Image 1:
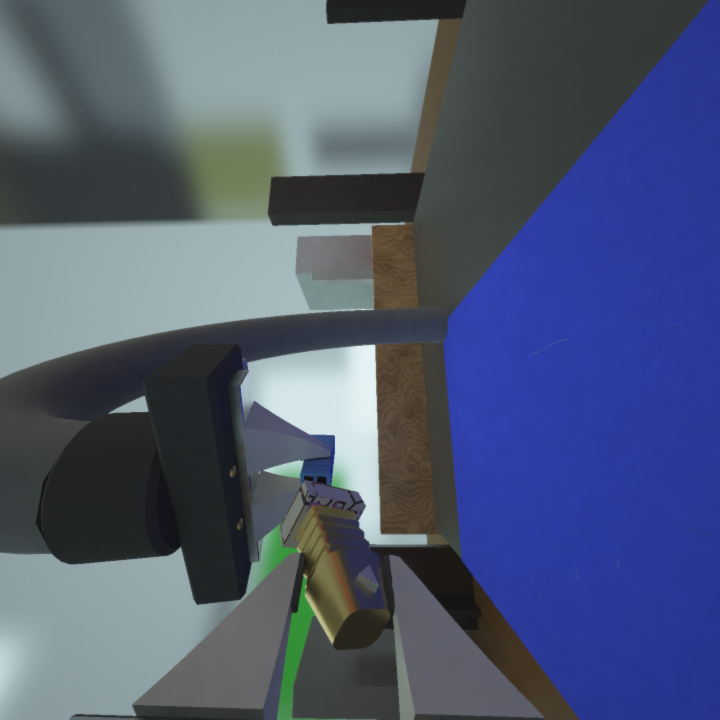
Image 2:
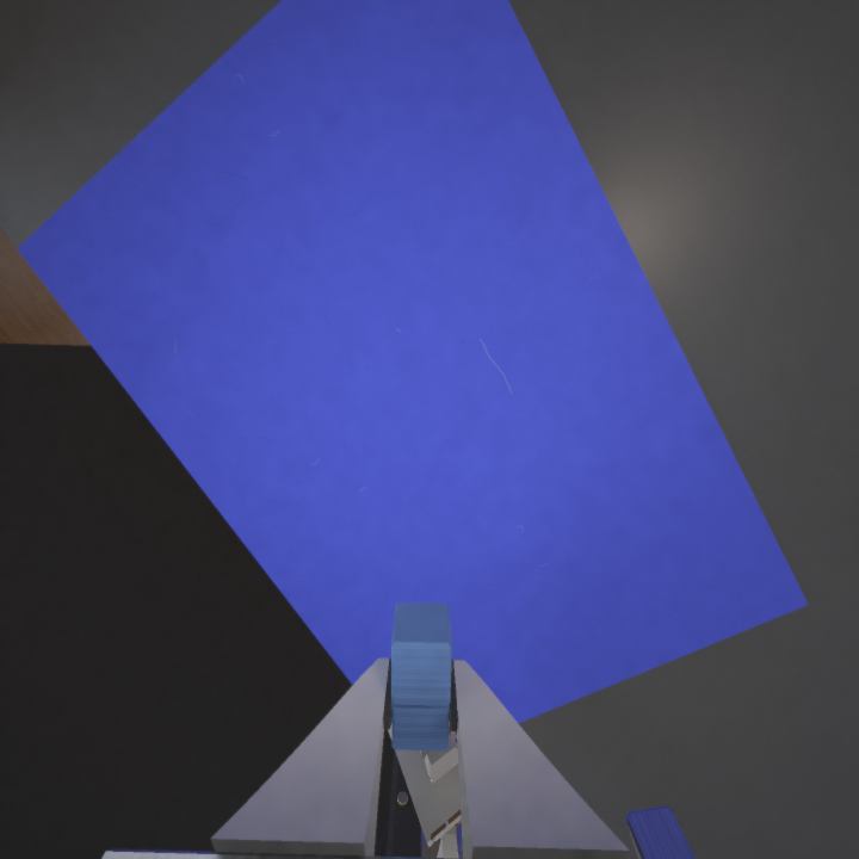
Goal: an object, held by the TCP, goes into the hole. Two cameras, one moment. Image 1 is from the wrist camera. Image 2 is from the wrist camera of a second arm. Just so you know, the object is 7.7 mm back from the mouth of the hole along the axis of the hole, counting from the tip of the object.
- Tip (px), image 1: [313, 489]
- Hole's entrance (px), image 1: [315, 485]
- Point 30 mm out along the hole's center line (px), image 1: [306, 538]
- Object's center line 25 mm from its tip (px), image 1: [327, 528]
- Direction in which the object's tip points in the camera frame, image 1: [-0.36, -0.25, 0.90]
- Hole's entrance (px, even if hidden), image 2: [420, 719]
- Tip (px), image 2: [436, 740]
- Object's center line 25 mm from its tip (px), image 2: [440, 762]
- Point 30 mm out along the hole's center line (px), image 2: [419, 793]
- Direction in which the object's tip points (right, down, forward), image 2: [-0.08, -0.83, -0.56]
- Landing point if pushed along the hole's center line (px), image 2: [436, 720]
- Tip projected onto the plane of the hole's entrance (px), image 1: [315, 478]
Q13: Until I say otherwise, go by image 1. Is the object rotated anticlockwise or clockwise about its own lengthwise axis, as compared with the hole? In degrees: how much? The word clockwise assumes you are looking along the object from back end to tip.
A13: 28° clockwise
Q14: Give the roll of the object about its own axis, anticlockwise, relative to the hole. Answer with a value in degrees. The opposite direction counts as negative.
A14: -28
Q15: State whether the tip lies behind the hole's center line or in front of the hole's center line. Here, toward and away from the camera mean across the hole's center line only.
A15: In front
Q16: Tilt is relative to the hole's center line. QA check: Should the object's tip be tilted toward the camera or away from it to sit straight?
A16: The tip should be tilted 9° toward the camera.
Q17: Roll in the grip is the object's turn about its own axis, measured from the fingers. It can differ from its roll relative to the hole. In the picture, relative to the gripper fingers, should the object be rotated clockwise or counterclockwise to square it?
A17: It should be rotated counterclockwise.
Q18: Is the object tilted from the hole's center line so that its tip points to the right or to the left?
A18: Left
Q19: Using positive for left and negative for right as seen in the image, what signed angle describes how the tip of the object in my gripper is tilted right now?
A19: 21°
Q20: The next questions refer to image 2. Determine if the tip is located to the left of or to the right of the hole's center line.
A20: Right
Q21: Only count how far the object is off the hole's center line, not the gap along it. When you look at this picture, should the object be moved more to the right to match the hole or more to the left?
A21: left
